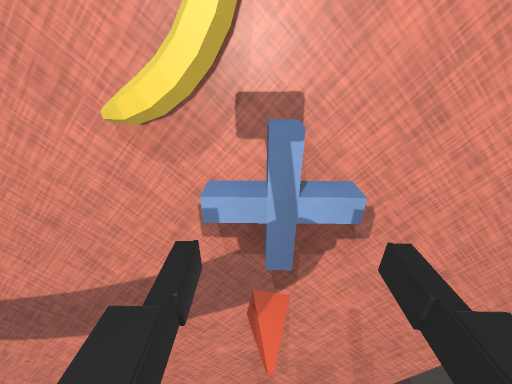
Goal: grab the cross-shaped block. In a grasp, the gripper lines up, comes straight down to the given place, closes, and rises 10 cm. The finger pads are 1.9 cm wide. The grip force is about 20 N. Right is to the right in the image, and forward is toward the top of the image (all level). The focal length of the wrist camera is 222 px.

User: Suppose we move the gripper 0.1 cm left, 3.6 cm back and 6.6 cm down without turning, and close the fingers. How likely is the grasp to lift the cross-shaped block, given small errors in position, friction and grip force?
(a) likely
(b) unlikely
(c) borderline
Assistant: a

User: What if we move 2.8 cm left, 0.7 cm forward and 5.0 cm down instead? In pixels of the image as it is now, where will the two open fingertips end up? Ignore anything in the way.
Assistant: (176, 195) and (308, 197)

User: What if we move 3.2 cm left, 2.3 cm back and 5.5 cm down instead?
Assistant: (179, 226) and (298, 227)
